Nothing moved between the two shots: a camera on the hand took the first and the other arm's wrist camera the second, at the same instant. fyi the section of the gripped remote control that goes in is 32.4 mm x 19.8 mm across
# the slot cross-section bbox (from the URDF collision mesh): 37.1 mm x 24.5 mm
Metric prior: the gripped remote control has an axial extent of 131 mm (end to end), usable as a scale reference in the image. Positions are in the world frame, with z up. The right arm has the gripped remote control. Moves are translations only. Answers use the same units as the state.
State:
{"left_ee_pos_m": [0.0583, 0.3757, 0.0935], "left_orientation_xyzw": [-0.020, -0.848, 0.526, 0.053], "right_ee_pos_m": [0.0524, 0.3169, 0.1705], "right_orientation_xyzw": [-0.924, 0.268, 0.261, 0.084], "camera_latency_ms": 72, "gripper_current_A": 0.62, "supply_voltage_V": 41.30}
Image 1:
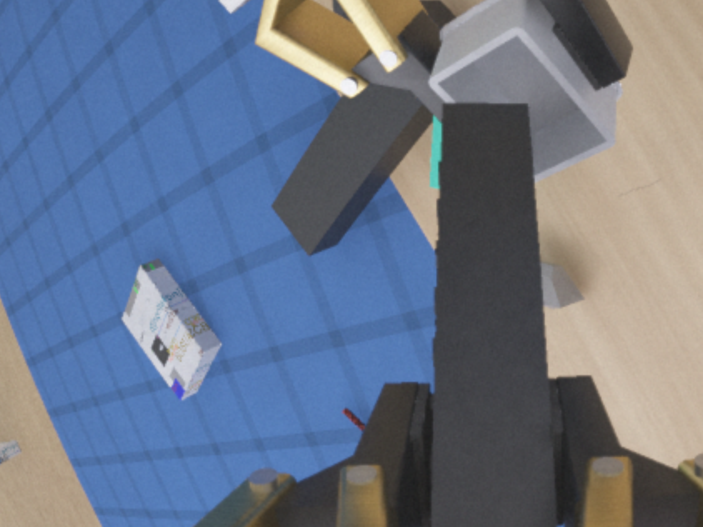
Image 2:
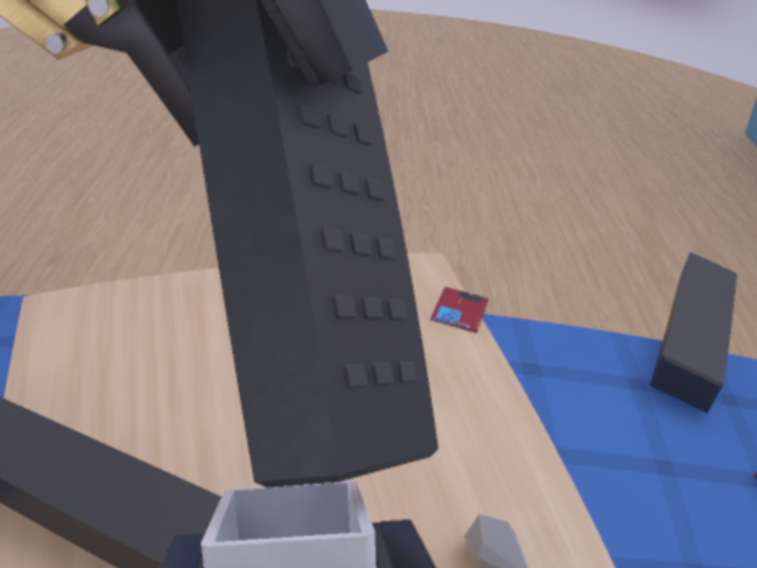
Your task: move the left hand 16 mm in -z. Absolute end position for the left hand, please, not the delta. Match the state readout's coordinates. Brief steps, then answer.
Now at [0.0583, 0.3757, 0.0935]
Move by [0.0000, 0.0000, -0.0160]
x: 0.0583 + 0.0000 = 0.0583
y: 0.3757 + 0.0000 = 0.3757
z: 0.0935 - 0.0160 = 0.0775
Answer: [0.0583, 0.3757, 0.0775]
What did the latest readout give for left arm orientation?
[-0.020, -0.848, 0.526, 0.053]
